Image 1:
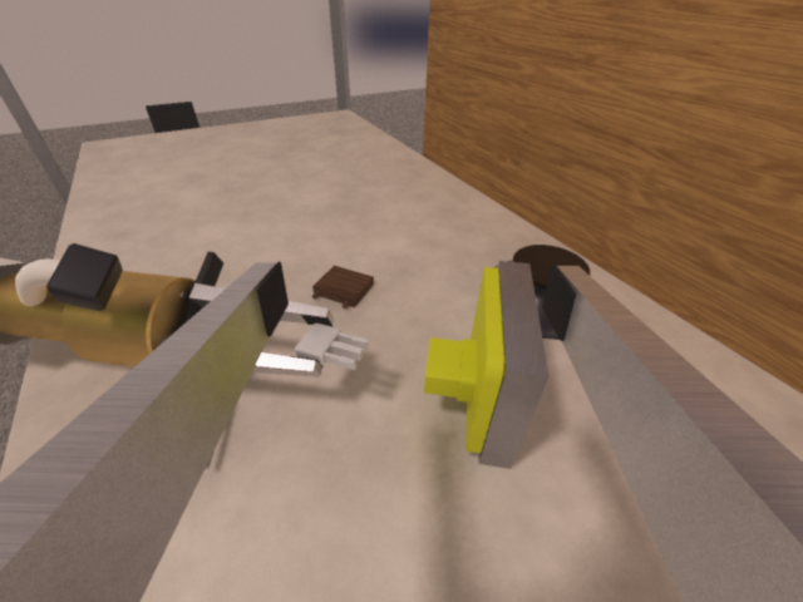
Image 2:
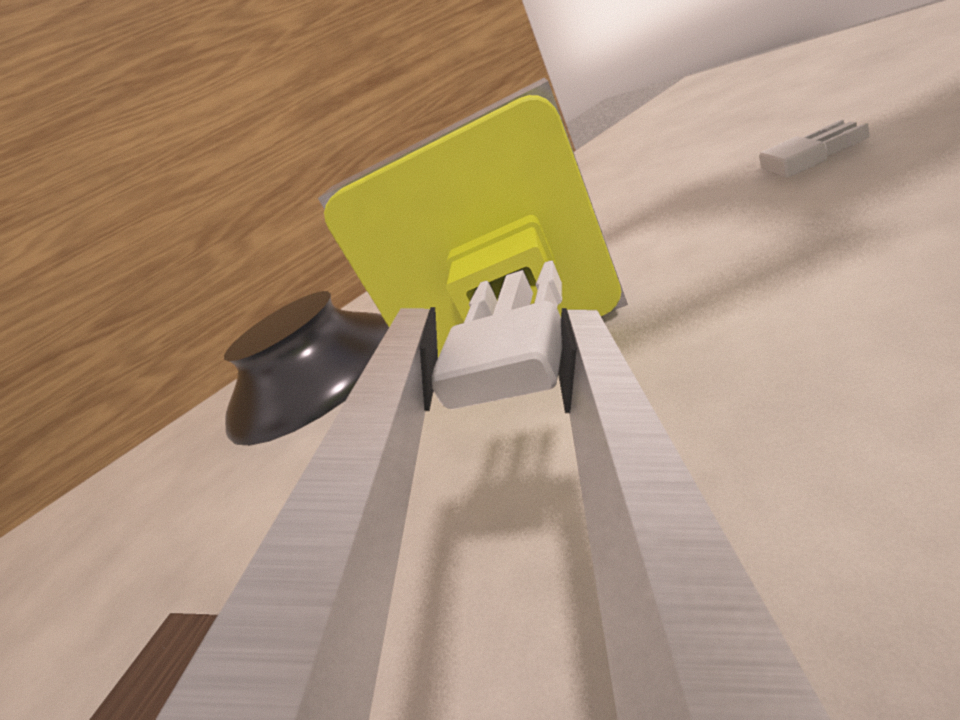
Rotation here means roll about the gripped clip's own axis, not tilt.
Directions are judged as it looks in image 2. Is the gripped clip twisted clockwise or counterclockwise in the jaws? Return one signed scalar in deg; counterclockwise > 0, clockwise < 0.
+25
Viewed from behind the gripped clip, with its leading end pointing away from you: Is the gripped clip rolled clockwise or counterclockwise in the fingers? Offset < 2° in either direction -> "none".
counterclockwise
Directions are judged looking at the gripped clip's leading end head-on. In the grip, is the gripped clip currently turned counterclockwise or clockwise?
clockwise
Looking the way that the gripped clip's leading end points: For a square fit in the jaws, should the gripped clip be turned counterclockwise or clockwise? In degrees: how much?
25° clockwise
